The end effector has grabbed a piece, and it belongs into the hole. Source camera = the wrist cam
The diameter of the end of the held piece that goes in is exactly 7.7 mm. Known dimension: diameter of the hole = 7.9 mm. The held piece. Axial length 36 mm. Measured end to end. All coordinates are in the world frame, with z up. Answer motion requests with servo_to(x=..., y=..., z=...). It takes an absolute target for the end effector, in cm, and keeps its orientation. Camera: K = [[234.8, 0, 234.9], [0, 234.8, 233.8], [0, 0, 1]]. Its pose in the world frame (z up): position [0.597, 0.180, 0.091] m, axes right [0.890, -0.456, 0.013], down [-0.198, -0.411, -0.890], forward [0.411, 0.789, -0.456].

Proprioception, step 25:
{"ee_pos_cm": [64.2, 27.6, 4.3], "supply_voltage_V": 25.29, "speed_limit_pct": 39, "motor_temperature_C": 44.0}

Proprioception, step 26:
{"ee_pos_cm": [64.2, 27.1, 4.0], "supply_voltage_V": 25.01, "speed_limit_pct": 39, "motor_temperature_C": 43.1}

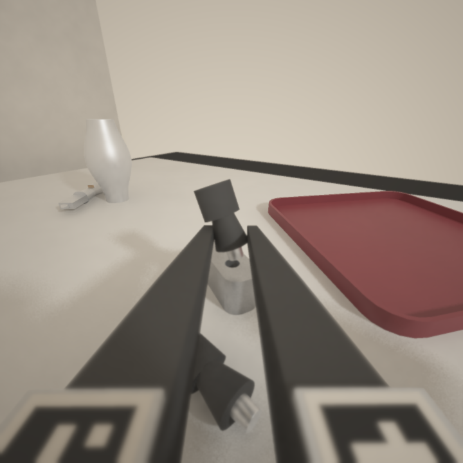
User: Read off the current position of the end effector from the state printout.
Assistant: [64.2, 27.1, 4.0]
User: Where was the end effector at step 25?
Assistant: [64.2, 27.6, 4.3]
